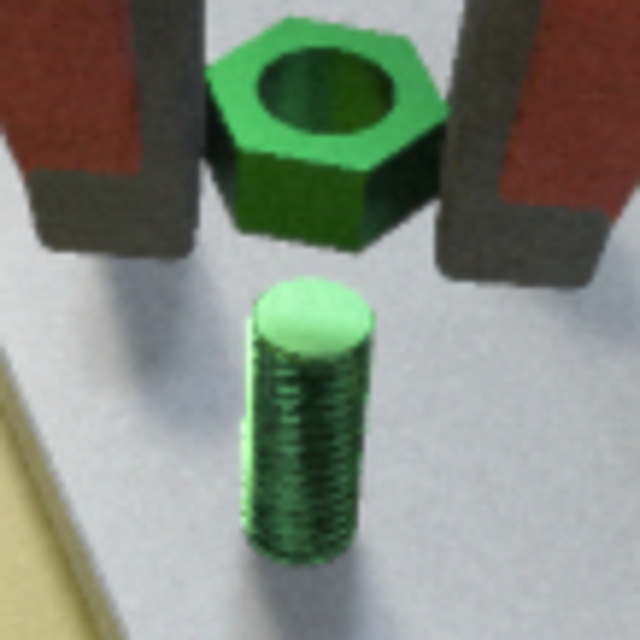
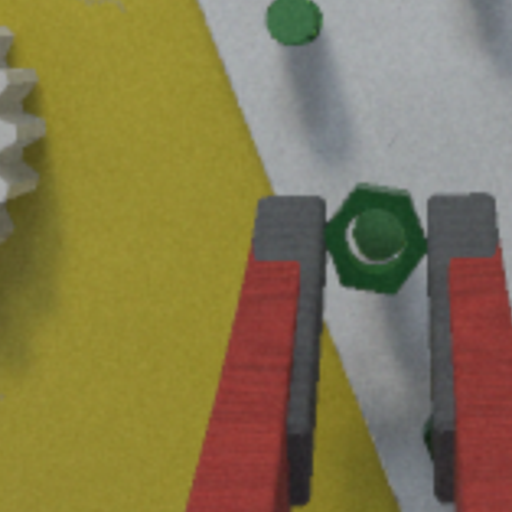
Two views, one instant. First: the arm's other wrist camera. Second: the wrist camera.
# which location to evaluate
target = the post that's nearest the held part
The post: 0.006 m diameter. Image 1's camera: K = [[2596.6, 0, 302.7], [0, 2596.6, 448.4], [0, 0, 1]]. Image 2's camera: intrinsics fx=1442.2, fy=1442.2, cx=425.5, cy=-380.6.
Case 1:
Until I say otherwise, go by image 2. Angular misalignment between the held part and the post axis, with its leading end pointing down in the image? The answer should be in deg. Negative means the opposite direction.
-2
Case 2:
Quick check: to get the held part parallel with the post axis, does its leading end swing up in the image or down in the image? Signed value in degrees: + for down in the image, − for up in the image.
2
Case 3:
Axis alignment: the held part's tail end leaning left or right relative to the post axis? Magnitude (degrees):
0 degrees
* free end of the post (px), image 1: (312, 316)
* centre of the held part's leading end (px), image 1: (319, 180)
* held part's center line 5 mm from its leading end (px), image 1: (326, 92)
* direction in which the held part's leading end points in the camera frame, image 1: [-0.05, 0.69, 0.72]
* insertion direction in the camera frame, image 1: [-0.05, 0.72, 0.69]
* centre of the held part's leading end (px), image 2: (376, 233)
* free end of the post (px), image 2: (378, 233)
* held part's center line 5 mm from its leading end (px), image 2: (375, 241)
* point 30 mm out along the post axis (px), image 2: (371, 273)
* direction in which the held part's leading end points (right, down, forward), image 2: [-0.02, 0.25, 0.97]
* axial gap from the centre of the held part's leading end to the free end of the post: 7.4 mm
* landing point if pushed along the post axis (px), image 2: (378, 225)
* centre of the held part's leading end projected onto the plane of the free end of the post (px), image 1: (311, 304)
